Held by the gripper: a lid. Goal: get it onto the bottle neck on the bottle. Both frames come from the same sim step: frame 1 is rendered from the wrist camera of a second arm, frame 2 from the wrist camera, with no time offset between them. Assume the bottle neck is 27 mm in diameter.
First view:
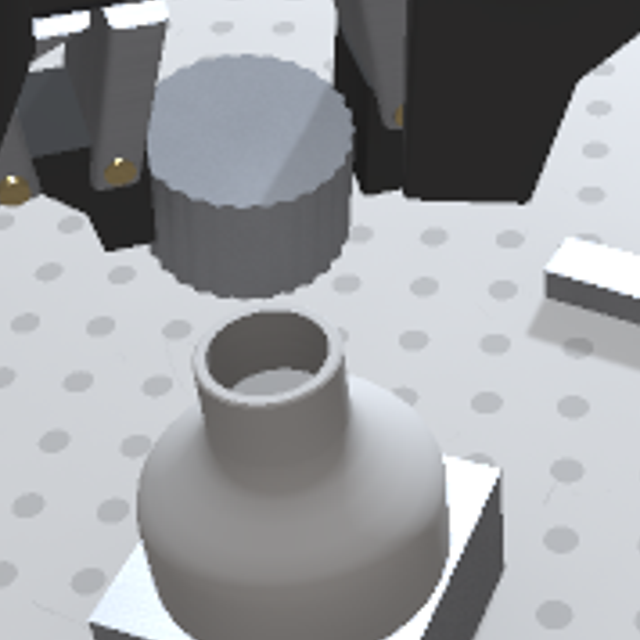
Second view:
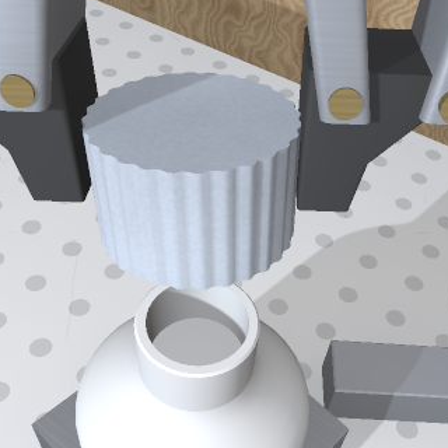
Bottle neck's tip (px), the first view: (267, 352)
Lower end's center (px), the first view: (246, 221)
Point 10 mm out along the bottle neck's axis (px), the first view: (259, 310)
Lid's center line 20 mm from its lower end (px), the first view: (244, 133)
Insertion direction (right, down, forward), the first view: [0.08, 0.72, 0.69]
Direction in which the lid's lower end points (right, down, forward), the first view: [-0.05, 0.60, 0.79]
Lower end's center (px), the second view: (198, 226)
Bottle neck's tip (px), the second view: (197, 320)
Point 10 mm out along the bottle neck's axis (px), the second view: (198, 293)
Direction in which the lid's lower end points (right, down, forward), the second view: [-0.03, 0.75, 0.66]
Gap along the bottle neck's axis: 29 mm
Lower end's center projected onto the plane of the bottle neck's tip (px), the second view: (196, 320)
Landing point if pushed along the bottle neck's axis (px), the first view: (269, 352)
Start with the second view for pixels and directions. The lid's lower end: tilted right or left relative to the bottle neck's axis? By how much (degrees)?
Right, 3.4°
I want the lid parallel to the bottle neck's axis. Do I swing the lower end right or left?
Left
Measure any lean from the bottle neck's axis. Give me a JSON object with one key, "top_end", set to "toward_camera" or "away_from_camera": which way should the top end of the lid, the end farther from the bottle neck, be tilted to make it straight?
{"top_end": "toward_camera"}
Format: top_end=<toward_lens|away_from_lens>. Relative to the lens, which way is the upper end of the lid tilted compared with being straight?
top_end=away_from_lens
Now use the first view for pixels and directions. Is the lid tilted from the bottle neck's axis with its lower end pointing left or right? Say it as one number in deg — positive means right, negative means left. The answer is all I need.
-5.8
